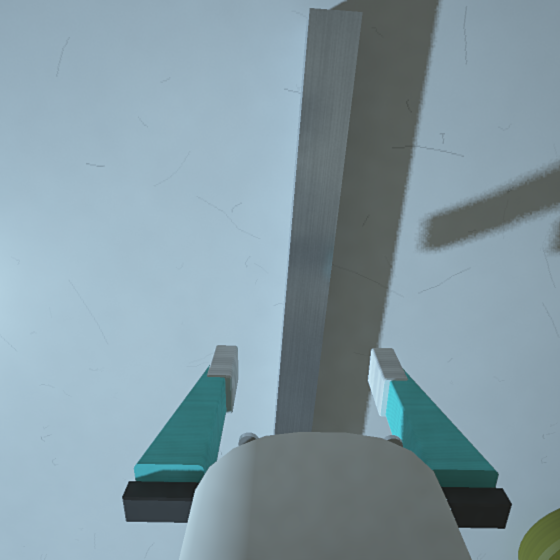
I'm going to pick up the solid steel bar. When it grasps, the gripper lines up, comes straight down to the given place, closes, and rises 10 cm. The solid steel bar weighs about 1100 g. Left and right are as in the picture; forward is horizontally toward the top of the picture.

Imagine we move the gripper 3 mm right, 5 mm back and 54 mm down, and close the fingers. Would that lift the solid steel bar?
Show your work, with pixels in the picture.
Open fingertips: (254, 315) and (355, 317)
Their height above the table: 10 mm
Way in: clear.
The fingers overlap it by 14 mm from their tips.
Width at the pads: 20 mm
Once gripped, the pads press on it head-on.
Weight: about 1100 g
Center of mass: (303, 313), 2 mm horizontally from the middle of where it's gripped
The pads can hold that.
Answer: Yes

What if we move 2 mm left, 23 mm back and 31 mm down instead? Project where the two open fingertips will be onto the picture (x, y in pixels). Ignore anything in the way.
(241, 368) and (349, 370)

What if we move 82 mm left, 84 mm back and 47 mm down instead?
(111, 442) and (203, 443)

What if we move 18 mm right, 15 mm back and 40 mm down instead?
(281, 345) and (387, 347)

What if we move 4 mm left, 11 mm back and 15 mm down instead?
(233, 366) and (352, 368)

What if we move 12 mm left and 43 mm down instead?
(223, 316) and (329, 318)

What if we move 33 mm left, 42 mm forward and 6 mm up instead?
(142, 271) and (290, 273)

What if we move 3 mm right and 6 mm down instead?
(245, 355) and (373, 357)

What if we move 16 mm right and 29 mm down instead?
(278, 329) and (391, 331)
